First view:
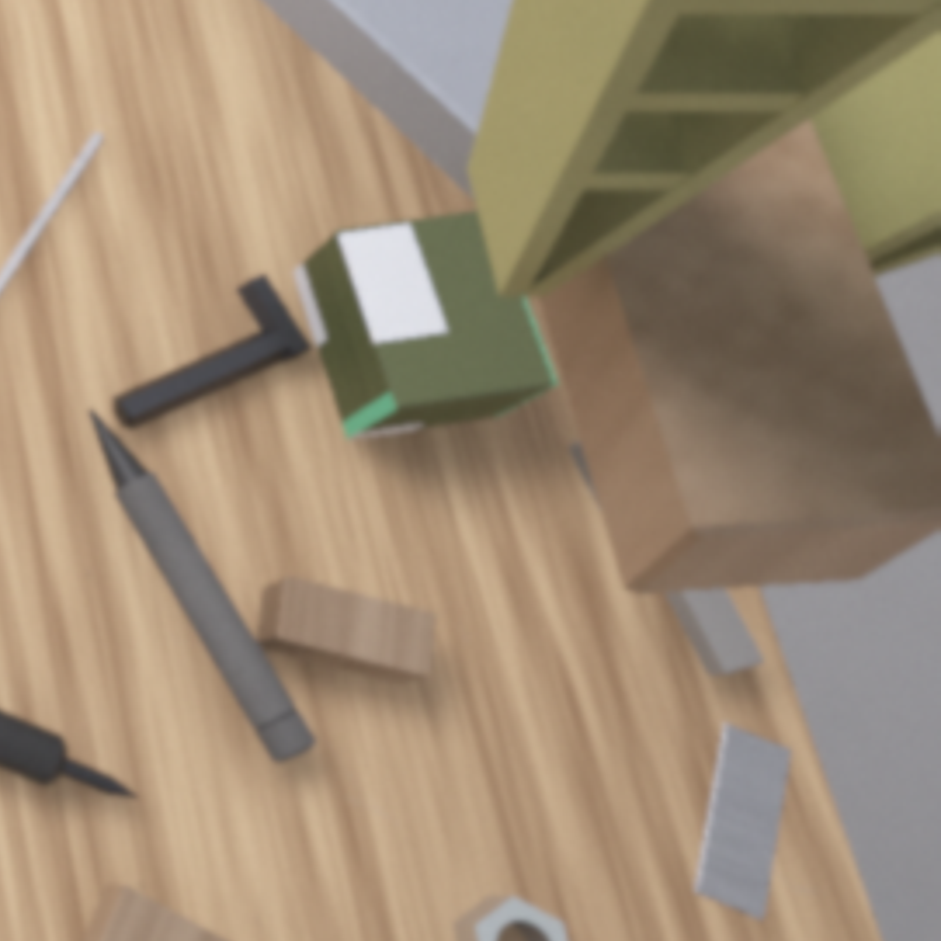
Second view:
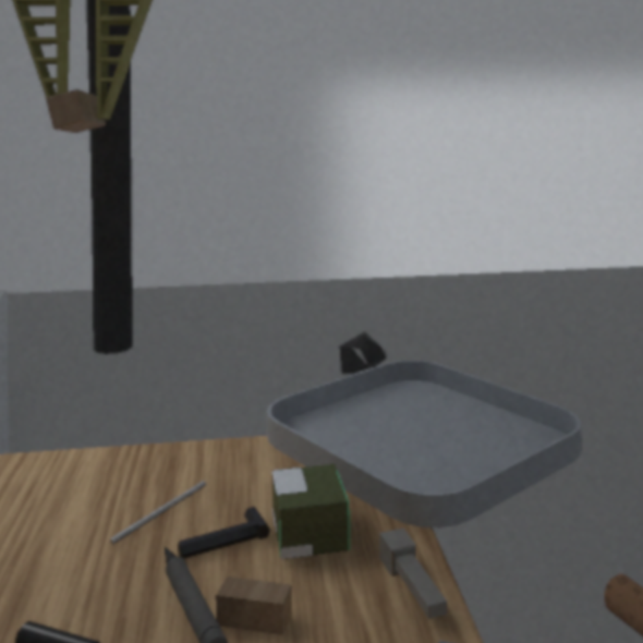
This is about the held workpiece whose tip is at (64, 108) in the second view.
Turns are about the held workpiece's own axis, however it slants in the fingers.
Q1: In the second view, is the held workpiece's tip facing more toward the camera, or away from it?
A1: Toward
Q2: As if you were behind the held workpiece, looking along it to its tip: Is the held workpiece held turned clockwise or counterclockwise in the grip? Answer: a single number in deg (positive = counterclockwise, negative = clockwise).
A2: -16
